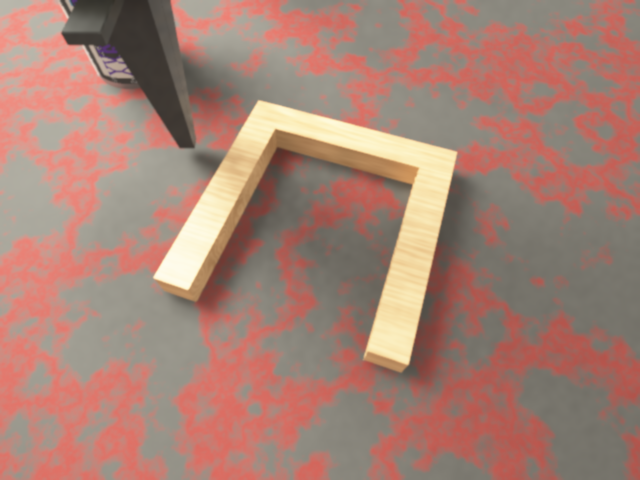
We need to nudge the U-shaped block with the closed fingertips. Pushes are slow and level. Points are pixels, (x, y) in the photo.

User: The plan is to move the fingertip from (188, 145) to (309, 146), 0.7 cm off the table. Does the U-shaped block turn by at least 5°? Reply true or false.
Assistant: true
